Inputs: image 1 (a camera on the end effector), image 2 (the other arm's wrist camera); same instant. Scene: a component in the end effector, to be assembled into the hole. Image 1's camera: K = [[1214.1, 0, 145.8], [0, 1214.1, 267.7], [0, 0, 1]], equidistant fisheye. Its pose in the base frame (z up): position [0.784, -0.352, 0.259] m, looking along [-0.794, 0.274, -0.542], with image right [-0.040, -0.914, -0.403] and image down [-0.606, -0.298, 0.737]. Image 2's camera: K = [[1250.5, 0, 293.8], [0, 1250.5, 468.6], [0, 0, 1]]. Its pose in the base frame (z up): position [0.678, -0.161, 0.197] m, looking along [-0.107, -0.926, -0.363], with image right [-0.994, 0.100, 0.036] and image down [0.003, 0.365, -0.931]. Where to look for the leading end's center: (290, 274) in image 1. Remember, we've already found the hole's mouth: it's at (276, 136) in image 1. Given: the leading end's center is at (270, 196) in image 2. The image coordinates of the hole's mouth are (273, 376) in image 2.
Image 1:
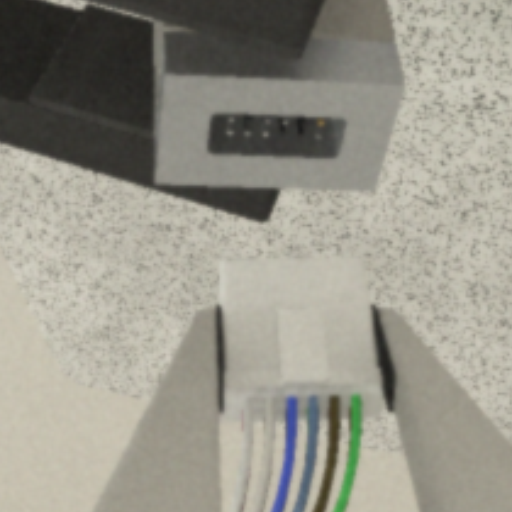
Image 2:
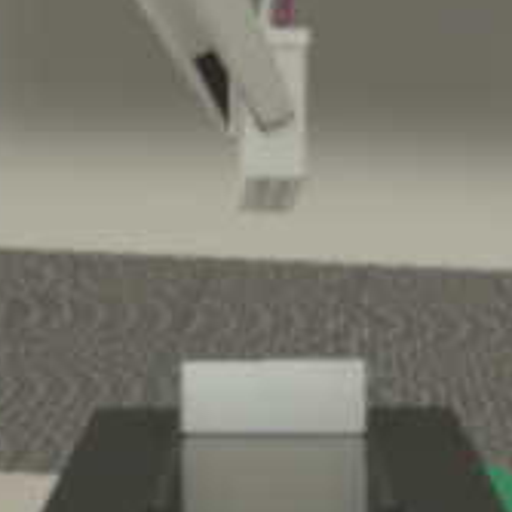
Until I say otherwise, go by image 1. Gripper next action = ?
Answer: Twist the component 5° clockwise, as seen from its back end. Then guide it straight in.
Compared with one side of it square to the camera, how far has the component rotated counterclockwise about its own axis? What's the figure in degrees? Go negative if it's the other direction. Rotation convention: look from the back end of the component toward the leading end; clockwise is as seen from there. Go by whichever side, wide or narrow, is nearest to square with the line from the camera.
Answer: -6
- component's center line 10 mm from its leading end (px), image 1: (296, 341)
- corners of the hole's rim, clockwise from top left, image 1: (211, 112), (348, 118), (338, 159), (205, 154)
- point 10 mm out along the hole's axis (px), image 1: (281, 191)
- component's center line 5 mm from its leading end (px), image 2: (270, 159)
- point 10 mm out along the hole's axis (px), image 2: (272, 301)
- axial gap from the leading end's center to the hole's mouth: 24 mm
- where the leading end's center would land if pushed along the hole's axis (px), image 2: (271, 376)
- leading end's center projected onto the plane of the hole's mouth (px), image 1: (277, 135)
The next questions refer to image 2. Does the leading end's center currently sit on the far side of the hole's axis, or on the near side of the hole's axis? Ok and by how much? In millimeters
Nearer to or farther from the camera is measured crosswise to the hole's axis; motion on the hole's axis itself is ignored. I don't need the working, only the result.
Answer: 0 mm
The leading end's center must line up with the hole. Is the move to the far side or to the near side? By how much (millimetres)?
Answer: 0 mm
